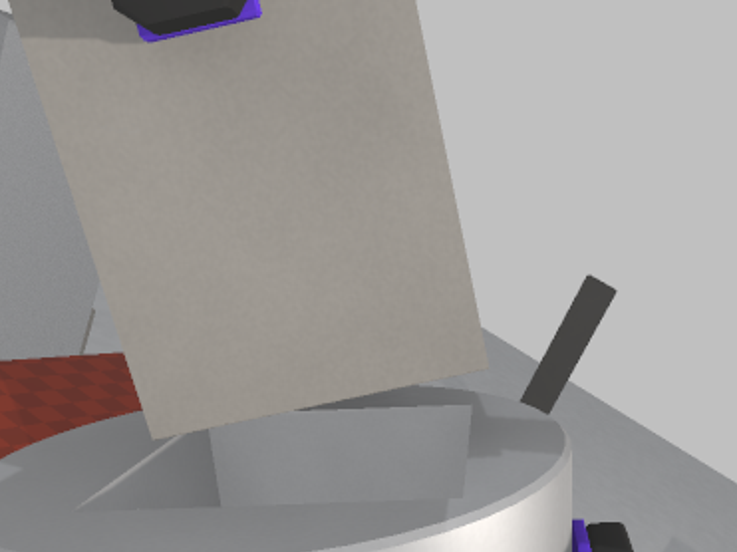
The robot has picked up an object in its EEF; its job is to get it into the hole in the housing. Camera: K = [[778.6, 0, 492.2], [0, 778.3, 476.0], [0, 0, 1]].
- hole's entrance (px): x=309, y=448
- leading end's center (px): x=338, y=380
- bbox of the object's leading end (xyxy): [152, 339, 489, 440]
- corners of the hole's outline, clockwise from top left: x=69, y=512, x=206, y=414, x=472, y=404, x=463, y=498
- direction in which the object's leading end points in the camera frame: [0.20, 0.94, 0.27]
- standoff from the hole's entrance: 7.7 mm
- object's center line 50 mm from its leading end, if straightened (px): x=304, y=53
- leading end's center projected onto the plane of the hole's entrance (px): x=343, y=424
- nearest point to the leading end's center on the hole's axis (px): x=303, y=400
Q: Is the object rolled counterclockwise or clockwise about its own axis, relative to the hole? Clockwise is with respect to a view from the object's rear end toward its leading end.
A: counterclockwise
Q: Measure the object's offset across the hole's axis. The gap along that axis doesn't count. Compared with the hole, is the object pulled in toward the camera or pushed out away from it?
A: Pushed out
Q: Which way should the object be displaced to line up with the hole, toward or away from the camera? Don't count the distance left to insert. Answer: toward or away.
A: toward
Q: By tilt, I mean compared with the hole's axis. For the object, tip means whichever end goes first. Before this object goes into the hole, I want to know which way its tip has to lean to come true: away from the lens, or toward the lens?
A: Away from the lens
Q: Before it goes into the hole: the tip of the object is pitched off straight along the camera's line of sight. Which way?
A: Toward the lens
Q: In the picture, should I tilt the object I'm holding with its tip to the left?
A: Yes
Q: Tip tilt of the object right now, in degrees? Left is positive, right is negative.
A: -8°
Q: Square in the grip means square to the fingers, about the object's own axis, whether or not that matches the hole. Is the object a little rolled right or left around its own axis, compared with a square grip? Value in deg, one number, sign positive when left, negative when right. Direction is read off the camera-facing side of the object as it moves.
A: -6
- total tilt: 9 degrees
